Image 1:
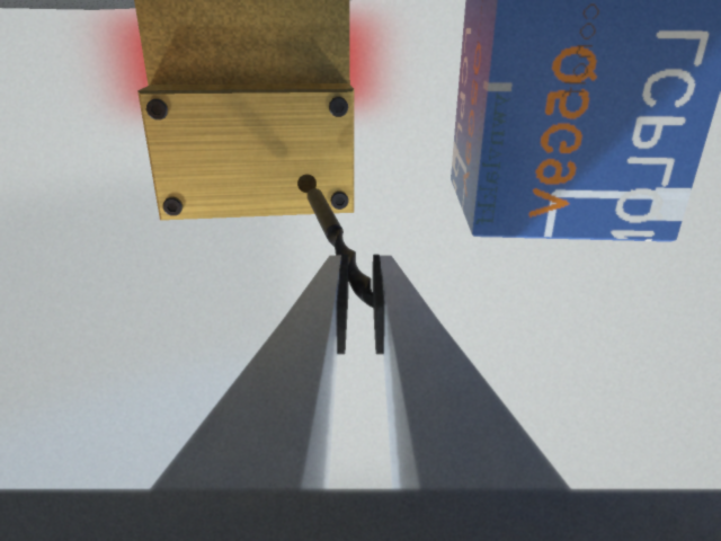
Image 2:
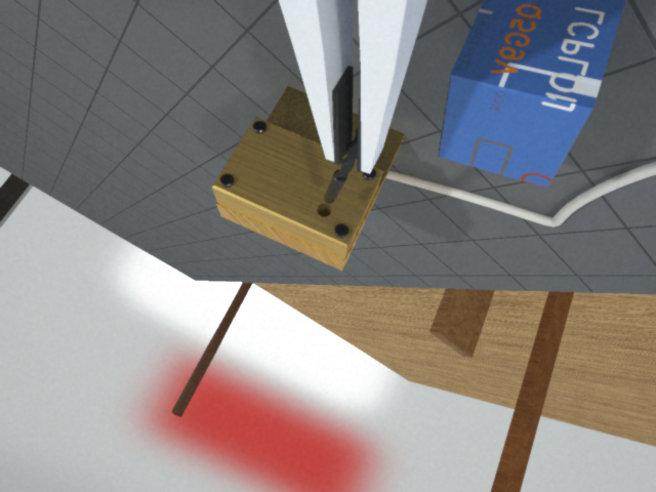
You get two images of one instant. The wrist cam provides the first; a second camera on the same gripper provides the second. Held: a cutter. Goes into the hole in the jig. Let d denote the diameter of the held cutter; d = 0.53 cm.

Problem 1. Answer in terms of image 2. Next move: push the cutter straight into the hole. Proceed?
Not yet. Swing the cutter's back end 6 degrees to the left and 8 degrees away from the viewer, pivoting on its leading end. Move the cutter 0.2 cm to the left and 0.1 cm away from the viewer. Then guide it straight in.
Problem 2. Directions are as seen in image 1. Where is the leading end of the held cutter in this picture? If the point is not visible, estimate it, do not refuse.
(314, 195)
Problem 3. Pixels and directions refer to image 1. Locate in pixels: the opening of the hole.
(307, 183)
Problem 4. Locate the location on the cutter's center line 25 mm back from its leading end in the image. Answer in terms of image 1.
(332, 228)
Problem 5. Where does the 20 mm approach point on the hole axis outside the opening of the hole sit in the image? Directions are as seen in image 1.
(309, 201)
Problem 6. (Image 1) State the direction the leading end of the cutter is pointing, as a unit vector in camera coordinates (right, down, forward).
[-0.28, -0.51, 0.82]
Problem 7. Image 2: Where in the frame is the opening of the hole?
(324, 210)
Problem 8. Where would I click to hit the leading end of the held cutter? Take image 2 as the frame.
(329, 198)
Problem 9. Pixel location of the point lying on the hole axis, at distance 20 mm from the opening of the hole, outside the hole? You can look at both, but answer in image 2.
(326, 189)
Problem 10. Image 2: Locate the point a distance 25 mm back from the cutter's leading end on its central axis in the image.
(339, 178)
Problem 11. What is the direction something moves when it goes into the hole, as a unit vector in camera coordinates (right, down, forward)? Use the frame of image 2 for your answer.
[-0.05, 0.35, 0.94]
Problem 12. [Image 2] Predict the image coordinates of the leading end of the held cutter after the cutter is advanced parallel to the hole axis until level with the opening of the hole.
(327, 211)
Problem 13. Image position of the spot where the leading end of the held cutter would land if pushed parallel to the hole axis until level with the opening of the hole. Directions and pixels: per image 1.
(312, 183)
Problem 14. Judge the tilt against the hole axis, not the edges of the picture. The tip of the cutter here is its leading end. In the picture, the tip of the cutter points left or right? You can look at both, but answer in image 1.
left
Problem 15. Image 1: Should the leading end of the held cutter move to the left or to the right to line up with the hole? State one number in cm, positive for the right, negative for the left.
-0.2
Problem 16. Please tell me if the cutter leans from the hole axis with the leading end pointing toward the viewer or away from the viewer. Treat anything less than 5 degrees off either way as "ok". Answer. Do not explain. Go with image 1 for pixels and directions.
toward
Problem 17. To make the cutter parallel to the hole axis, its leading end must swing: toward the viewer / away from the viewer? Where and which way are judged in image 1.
away
